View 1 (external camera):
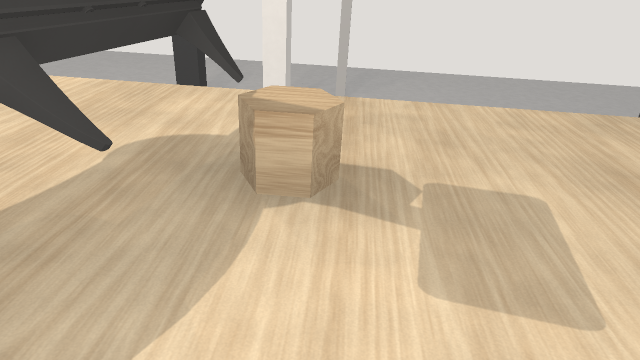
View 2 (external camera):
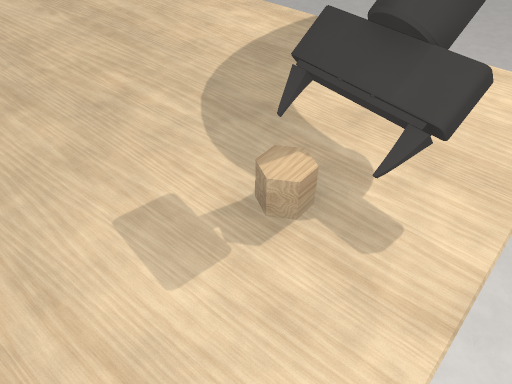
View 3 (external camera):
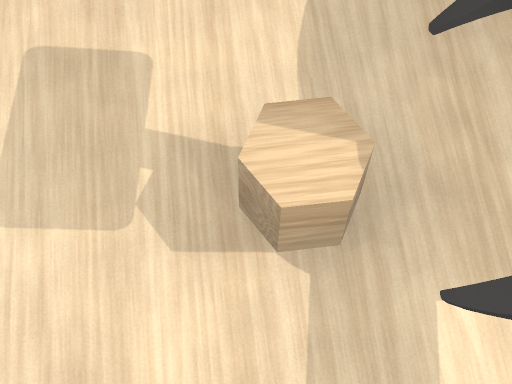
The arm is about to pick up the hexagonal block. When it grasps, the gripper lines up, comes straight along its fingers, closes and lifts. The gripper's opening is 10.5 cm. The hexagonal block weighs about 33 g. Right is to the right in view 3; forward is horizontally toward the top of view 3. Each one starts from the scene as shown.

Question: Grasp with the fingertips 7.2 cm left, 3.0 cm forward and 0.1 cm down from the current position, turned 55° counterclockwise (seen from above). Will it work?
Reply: No.

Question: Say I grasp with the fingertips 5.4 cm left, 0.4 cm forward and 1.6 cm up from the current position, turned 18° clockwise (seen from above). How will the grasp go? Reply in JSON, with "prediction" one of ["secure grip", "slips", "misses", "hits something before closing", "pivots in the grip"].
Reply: {"prediction": "misses"}

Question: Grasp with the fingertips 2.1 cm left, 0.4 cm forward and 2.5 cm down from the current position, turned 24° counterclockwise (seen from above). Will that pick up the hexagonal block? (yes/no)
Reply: no

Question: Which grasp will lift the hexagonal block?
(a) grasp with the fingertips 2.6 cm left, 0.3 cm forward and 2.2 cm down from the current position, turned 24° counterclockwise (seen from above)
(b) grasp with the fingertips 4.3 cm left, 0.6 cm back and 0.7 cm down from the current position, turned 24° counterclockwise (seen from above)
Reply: (b)

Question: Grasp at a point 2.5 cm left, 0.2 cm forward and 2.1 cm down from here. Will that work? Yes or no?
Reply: No

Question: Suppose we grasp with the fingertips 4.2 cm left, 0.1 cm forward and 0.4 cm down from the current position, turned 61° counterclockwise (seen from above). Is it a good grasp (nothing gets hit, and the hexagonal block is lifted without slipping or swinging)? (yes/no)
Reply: yes
